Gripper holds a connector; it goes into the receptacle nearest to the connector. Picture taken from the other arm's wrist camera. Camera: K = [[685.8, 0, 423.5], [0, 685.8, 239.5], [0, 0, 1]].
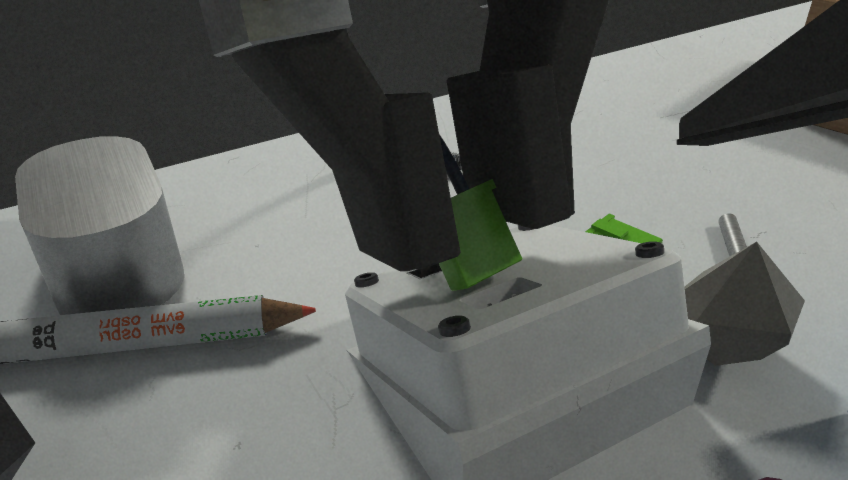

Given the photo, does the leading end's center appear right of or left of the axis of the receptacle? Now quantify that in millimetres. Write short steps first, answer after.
Leading end at (487, 275), receptacle at (500, 292)
Gap along the axis ≈ 2.0 mm
Pushed straight in, it lands at (488, 284)
Its miss has a component of 10.2 px left
Scale that way ≈ 4.82 px/mm
Offset = 10.2 / 4.82 = 2.1 mm
Answer: 2.1 mm left
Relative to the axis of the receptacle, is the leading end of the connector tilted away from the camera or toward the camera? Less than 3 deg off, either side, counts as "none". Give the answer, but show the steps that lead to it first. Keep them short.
If it were straight, the connector would be seen about 72° from end-on
It's seen about 83° from end-on
Its tail end leans 83 - 72 = 11° away from the camera, so its leading end points toward the camera
Answer: toward
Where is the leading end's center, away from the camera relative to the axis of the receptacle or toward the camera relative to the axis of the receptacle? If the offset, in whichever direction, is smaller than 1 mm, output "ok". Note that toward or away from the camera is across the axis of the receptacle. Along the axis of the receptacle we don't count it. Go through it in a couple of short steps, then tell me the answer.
Leading end at (487, 275), receptacle at (500, 292)
Gap along the axis ≈ 2.0 mm
Pushed straight in, it lands at (488, 284)
Its miss has a component of 10.0 px away from the camera
Scale that way ≈ 1.6 px/mm
Offset = 10.0 / 1.6 = 6.2 mm
Answer: away
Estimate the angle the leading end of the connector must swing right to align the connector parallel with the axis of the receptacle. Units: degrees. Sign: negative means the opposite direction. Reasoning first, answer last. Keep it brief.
Leading end at (487, 275)
10 mm back along its center line: (467, 232)
If it were straight, that would be at (478, 230)
The difference has a component of 11.2 px left
At about 4.77 px/mm, that's 11.2 / 4.77 = 2.3 mm
Its tail end leans asin(2.3 / 10) = 13° that way, so its leading end points right
Answer: -13
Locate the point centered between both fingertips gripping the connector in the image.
(465, 231)
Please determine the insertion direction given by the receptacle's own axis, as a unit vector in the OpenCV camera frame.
[0.20, 0.95, 0.25]
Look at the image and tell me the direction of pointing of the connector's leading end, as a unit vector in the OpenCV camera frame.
[0.41, 0.91, 0.03]
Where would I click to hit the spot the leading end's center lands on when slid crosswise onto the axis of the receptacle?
(498, 283)
